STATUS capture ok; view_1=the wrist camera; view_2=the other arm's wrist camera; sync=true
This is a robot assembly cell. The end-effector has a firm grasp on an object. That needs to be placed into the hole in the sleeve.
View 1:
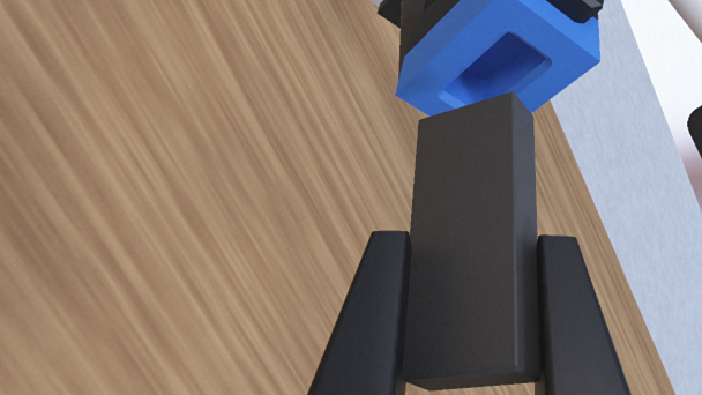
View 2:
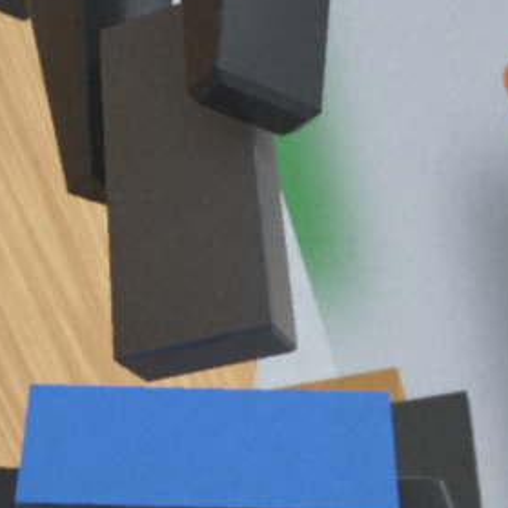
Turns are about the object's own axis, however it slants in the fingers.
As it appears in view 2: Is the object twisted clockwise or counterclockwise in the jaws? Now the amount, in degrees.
29° clockwise
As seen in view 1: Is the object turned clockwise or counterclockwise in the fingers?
Counterclockwise
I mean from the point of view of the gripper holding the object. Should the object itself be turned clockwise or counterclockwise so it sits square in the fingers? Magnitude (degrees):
29° clockwise
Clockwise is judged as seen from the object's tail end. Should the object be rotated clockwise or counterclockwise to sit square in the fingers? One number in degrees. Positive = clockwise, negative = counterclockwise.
29
